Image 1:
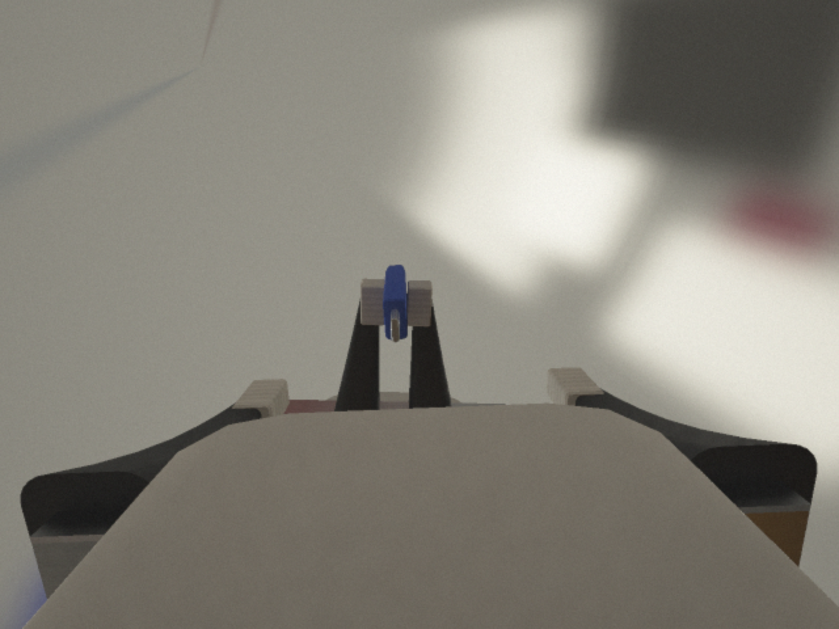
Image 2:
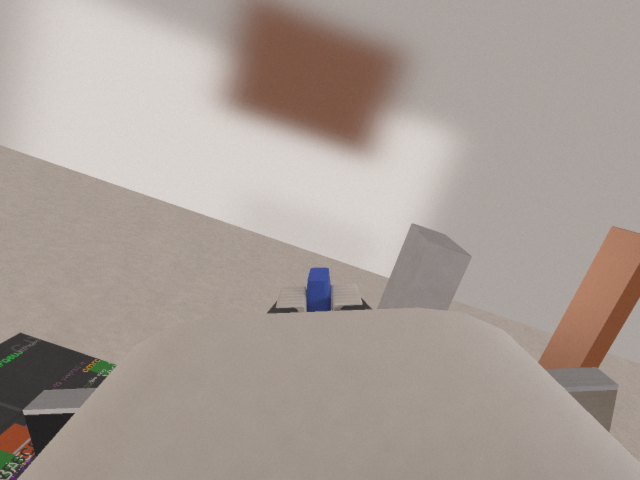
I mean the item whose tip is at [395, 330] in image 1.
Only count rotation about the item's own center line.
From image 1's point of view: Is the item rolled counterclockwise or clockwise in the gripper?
counterclockwise

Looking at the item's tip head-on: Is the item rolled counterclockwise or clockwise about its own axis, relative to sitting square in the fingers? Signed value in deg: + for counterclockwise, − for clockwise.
5

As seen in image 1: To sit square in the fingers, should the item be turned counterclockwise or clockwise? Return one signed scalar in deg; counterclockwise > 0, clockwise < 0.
-5
